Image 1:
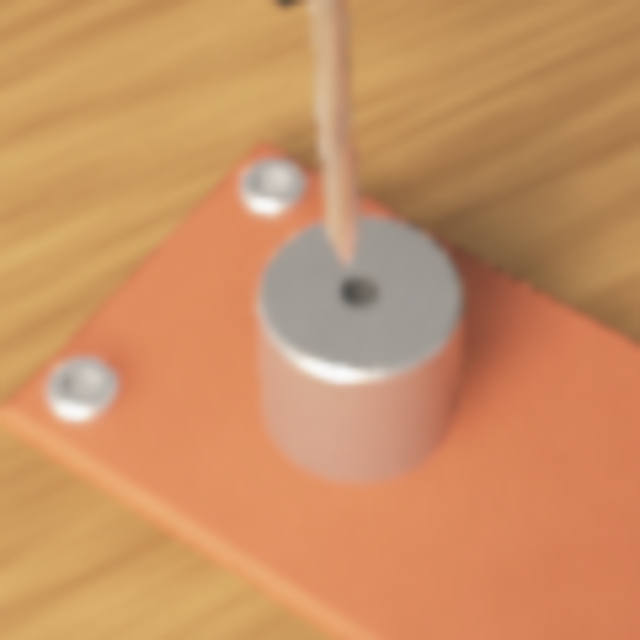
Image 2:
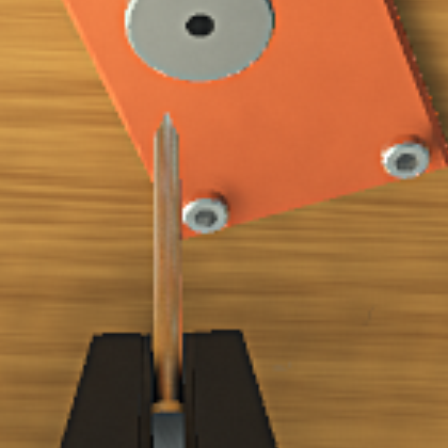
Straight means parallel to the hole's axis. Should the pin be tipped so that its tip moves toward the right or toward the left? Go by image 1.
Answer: Its tip should move toward the left.

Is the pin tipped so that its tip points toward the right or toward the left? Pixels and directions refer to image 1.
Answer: Its tip points toward the right.

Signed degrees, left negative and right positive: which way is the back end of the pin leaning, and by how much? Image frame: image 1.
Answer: -3°

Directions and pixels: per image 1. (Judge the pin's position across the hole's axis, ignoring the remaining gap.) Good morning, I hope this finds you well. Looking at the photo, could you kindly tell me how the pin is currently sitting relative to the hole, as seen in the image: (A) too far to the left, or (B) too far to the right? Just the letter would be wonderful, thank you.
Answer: A

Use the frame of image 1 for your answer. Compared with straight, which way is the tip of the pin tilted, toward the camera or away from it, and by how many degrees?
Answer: Toward the camera, 4°

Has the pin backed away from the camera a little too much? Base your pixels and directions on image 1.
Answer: No

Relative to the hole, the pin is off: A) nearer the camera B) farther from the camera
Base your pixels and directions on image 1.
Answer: A

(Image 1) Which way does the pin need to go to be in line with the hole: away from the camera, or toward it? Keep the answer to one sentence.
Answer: It needs to go away from the camera.
